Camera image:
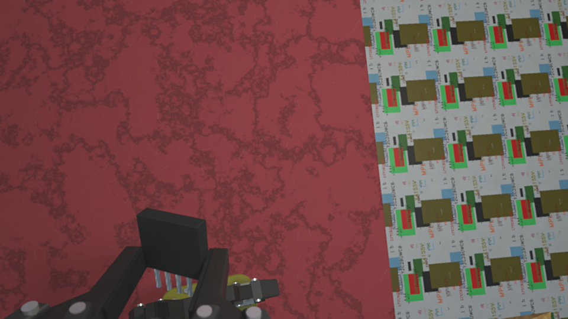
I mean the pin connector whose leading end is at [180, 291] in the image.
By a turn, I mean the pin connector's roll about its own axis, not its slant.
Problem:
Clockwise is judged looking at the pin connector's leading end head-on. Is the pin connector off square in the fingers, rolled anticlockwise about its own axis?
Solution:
yes

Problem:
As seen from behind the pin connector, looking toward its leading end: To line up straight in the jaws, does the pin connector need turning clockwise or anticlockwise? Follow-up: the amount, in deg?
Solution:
anticlockwise, 17 degrees
